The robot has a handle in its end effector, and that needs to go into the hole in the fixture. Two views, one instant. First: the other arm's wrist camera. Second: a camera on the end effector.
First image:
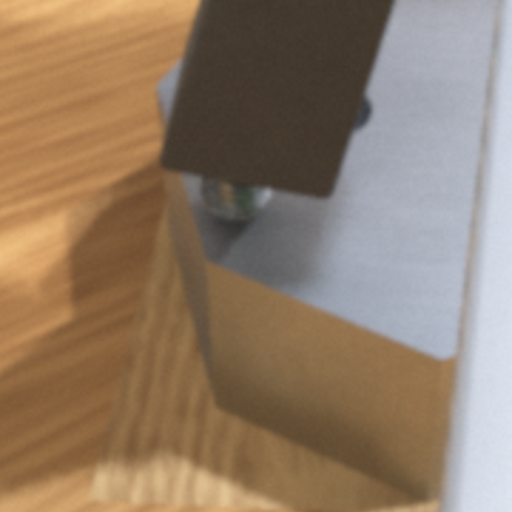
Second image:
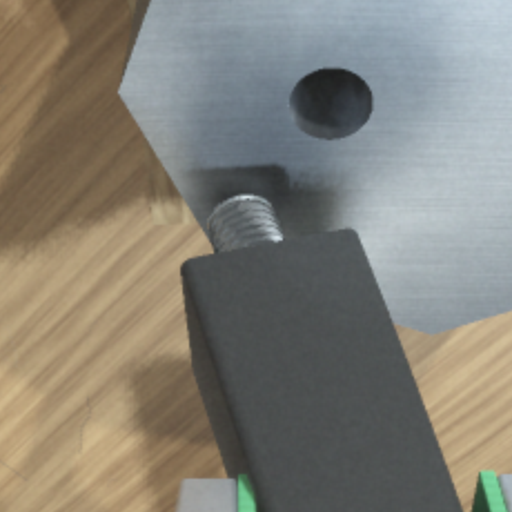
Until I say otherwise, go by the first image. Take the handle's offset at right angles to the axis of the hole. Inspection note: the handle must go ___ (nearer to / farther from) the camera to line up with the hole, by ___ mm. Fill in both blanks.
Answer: Farther from, 16 mm
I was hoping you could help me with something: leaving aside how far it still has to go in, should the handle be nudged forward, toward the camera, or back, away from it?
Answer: back
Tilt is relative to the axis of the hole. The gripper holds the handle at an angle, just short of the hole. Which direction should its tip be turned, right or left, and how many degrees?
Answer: Right, 12 degrees
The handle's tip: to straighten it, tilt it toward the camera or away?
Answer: Toward, by 7°.
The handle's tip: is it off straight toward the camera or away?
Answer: Away, by 7°.
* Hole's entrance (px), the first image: [335, 109]
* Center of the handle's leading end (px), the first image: [234, 190]
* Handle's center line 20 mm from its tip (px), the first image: [262, 101]
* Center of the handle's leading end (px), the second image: [240, 220]
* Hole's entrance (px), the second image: [331, 104]
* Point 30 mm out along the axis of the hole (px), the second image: [353, 244]
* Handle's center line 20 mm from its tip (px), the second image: [277, 321]
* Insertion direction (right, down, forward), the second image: [0.00, -0.76, 0.65]
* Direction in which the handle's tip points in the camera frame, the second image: [-0.23, -0.79, 0.57]
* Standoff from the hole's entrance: 1 mm
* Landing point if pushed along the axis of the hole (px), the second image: [240, 214]
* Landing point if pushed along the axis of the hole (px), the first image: [234, 196]
